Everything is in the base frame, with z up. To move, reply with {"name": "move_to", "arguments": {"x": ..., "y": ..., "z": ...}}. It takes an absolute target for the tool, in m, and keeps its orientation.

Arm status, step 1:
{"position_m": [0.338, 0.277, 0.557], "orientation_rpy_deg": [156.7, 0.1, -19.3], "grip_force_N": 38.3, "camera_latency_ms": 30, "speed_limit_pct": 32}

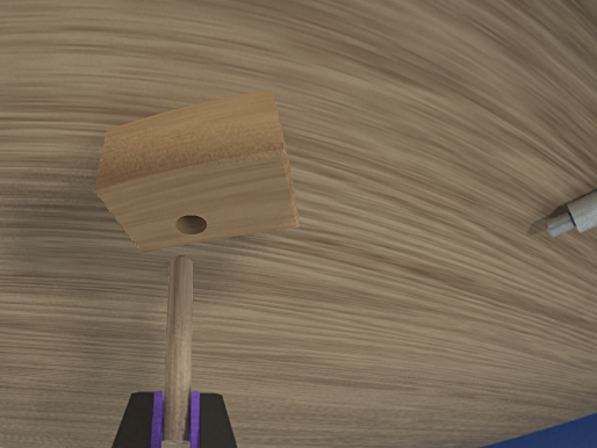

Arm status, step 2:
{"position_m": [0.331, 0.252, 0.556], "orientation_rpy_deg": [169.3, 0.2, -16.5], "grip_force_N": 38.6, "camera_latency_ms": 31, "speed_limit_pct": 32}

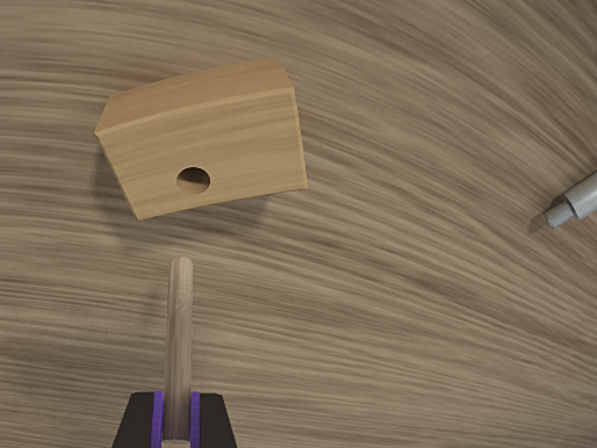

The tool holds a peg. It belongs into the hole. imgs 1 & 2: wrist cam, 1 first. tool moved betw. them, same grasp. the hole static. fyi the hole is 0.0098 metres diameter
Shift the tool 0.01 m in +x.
{"name": "move_to", "arguments": {"x": 0.341, "y": 0.252, "z": 0.556}}
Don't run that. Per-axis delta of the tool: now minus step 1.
[-0.007, -0.025, -0.001]
